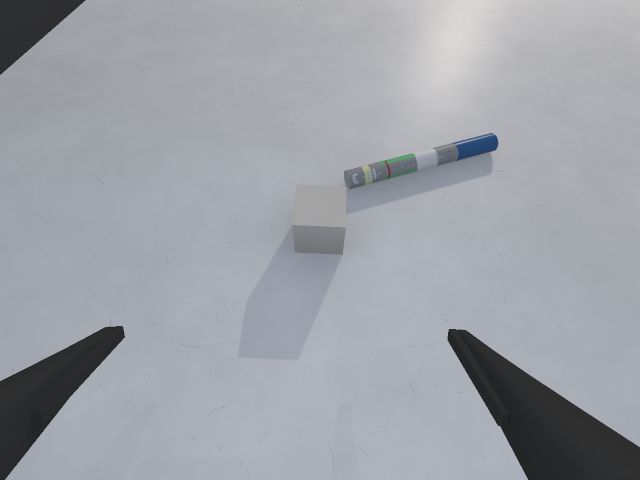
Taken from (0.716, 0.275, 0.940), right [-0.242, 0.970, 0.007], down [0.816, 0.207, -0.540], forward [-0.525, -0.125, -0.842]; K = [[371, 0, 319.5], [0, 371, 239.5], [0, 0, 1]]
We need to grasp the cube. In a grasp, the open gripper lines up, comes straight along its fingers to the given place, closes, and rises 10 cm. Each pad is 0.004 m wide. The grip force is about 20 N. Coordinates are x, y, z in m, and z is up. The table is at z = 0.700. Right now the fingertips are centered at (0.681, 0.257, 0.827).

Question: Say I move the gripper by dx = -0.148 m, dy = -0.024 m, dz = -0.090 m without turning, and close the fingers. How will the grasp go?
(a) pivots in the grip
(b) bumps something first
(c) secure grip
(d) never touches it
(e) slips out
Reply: d

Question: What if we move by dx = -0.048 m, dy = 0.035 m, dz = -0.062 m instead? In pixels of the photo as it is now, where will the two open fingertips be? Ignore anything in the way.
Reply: (287, 299) and (486, 300)

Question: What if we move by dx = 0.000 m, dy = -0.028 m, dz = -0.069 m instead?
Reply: (135, 365) and (346, 367)

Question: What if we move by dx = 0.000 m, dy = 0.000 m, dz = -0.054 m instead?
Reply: (178, 372) and (410, 374)
